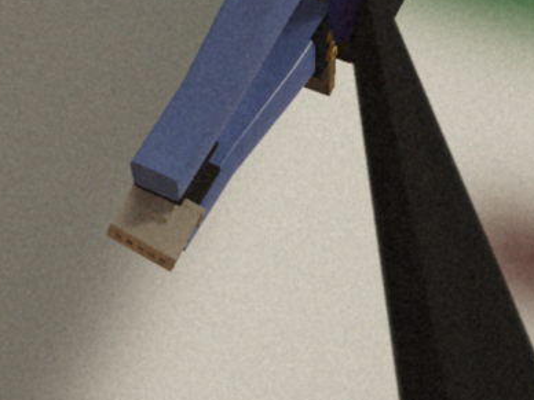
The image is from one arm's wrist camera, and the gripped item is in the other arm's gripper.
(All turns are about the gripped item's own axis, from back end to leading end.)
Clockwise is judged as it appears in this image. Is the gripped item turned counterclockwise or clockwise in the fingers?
Clockwise

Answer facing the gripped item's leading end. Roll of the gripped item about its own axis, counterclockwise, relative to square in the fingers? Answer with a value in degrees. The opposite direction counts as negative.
-15

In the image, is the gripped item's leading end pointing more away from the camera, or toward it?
Toward
